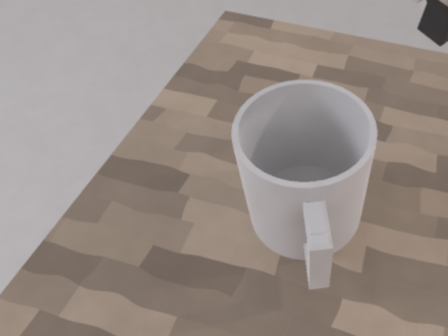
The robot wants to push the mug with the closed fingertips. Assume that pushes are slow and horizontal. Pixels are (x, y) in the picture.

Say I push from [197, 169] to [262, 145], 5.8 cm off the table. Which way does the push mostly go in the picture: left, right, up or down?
right

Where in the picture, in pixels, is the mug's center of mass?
[306, 187]

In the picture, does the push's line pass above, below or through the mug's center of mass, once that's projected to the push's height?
Above it

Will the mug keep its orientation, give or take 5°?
No.
